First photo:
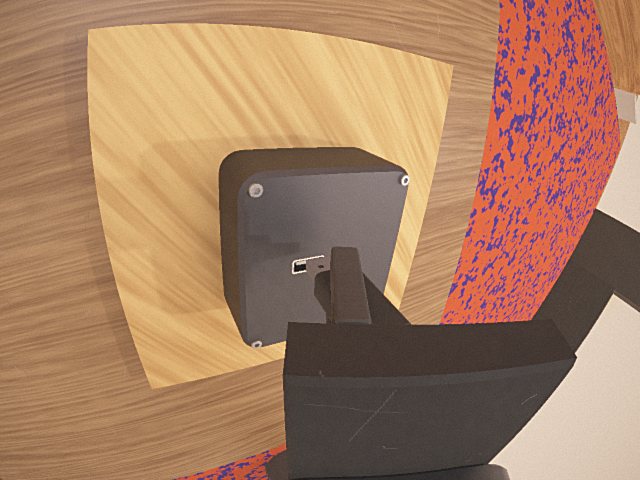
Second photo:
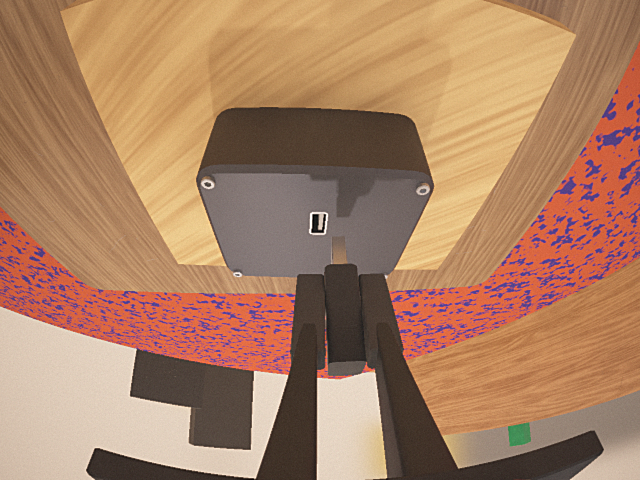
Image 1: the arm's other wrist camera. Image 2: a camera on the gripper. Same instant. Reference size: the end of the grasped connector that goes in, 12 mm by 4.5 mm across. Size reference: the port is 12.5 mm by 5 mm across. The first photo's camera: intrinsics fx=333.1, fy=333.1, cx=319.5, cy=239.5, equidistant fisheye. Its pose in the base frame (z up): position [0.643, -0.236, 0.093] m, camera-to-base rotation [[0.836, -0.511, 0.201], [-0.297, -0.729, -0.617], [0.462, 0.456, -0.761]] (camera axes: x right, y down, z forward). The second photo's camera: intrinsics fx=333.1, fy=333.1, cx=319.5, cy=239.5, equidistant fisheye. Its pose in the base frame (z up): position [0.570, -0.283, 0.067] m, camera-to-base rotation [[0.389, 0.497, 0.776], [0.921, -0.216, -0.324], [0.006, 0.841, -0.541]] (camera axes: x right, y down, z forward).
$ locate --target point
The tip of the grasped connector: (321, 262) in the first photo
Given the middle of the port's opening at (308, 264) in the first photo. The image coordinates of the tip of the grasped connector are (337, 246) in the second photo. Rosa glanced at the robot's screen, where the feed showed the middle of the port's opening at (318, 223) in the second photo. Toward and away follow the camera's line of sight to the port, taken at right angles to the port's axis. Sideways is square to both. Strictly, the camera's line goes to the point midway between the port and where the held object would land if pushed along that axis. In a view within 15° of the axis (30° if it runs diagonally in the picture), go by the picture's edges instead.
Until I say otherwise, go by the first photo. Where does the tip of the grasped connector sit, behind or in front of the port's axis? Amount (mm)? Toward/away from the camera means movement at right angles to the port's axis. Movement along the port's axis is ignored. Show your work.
The first photo: tip at (321, 262), port at (308, 264)
The second photo: tip at (337, 246), port at (318, 223)
Let g be the gap along the axis, d the offset away from the first photo's camera, and s the offset to the right in the first photo
s ≈ 4.1 mm
In the first photo it looks 2.5 mm out along the axis: 0.67 g + 0.74 d - 0.02 s = 2.5
In the second photo it looks 6.6 mm across the axis (right is positive): -0.81 d + 0.59 s = 6.6
Solving: g = 9.6 mm, d = -5.2 mm
=> in front, 5.2 mm

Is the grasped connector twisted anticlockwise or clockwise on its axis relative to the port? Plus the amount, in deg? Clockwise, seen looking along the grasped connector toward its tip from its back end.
anticlockwise, 3 deg

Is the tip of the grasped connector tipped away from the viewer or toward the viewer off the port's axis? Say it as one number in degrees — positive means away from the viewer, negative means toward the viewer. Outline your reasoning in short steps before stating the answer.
If it were straight, the grasped connector would be seen about 43° from end-on
It's seen about 40° from end-on
Its back end leans 43 - 40 = 3° toward the viewer, so its tip points away from the viewer
=> +3

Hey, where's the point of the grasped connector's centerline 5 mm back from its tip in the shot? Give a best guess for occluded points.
(327, 269)

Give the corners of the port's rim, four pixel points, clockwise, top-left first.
(294, 261), (323, 256), (321, 267), (293, 272)

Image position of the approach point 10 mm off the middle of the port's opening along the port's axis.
(320, 278)

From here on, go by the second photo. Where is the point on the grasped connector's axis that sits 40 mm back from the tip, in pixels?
(345, 358)

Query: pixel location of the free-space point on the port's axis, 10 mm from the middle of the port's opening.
(318, 247)

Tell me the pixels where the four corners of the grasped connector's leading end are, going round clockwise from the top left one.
(331, 236), (345, 235), (343, 256), (330, 256)

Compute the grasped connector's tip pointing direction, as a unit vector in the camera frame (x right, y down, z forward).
[-0.03, -0.80, 0.61]

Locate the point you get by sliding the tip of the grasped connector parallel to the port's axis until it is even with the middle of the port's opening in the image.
(336, 224)

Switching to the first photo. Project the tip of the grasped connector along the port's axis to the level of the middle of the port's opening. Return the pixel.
(309, 249)

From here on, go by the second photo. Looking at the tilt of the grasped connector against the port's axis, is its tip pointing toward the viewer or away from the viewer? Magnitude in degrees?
away, 4 deg

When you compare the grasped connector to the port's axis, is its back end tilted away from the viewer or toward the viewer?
toward

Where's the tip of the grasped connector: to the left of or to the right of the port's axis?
right

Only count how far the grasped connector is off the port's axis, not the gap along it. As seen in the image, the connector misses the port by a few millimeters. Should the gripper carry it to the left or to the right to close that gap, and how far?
To the left, 6.6 mm
